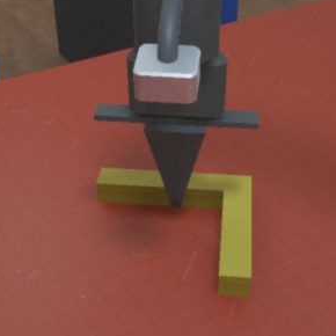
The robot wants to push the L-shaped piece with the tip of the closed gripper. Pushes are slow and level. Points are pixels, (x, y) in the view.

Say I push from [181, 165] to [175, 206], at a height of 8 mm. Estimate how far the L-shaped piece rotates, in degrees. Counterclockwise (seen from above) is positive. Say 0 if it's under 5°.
11
